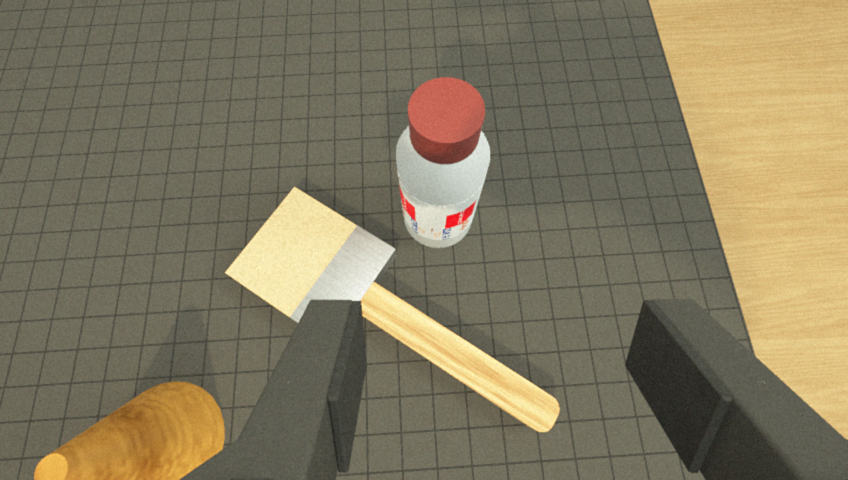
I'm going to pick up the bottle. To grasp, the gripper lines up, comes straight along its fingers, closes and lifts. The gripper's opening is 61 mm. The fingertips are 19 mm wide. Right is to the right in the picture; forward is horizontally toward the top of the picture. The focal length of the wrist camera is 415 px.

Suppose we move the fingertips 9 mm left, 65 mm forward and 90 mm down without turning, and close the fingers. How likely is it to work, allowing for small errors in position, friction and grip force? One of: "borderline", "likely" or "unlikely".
borderline
